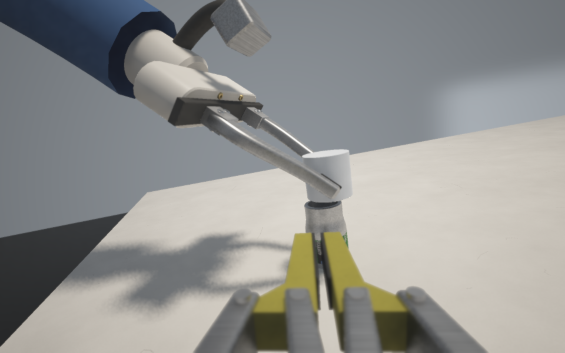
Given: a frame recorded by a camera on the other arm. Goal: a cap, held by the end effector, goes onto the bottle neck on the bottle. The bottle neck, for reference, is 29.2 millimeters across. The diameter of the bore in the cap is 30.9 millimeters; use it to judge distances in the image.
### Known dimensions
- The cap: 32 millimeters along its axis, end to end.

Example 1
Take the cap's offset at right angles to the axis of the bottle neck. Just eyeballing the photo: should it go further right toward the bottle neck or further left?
It should go further left.
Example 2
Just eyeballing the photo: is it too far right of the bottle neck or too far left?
It's too far right.
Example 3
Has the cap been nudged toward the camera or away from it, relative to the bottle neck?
Toward it
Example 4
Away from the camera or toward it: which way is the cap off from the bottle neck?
toward
